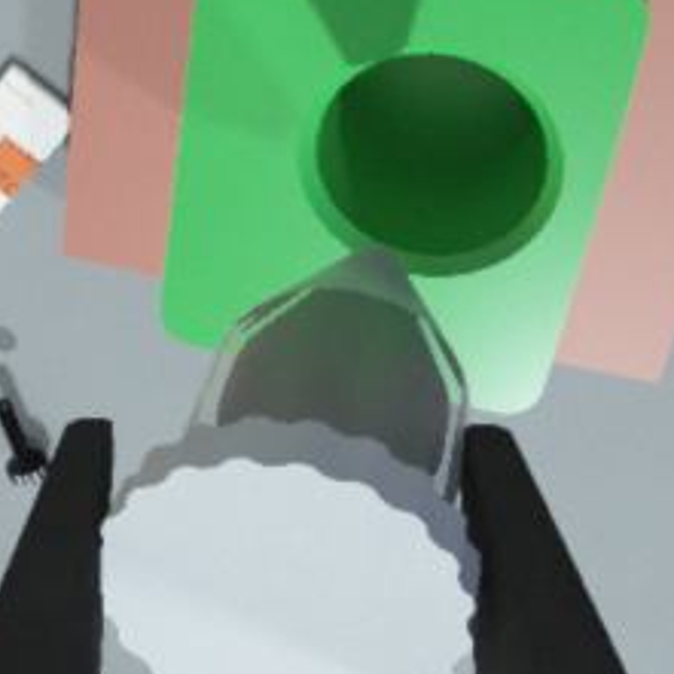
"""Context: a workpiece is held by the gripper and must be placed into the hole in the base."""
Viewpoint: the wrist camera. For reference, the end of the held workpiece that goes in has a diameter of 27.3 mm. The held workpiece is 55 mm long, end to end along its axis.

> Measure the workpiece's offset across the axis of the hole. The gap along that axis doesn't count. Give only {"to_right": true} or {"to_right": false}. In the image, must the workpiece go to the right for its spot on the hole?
{"to_right": true}
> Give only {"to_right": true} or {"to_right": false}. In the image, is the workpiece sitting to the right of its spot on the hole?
{"to_right": false}
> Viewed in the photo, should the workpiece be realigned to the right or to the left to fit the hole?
Right
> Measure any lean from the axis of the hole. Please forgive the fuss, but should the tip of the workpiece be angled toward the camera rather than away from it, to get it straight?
Yes
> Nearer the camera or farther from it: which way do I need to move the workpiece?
Nearer the camera.
